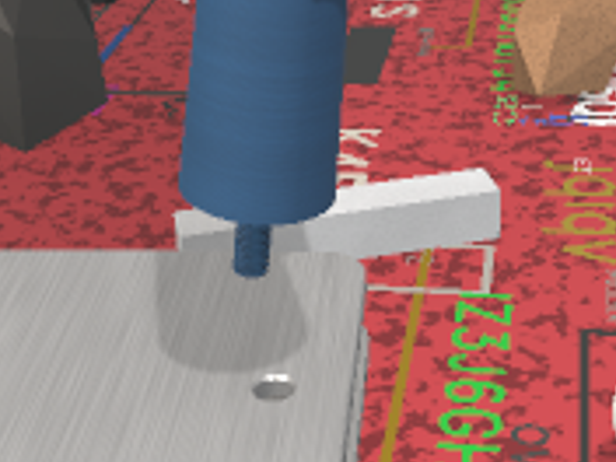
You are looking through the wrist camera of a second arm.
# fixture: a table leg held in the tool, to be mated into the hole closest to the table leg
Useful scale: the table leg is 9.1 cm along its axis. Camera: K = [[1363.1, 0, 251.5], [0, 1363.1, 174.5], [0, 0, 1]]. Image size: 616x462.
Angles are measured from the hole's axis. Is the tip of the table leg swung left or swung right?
It's swung left.
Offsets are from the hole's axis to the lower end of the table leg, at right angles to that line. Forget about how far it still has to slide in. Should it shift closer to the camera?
Yes
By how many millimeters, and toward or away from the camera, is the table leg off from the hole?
3.5 mm away from the camera.
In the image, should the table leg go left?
No
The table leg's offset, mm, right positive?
-2.3 mm
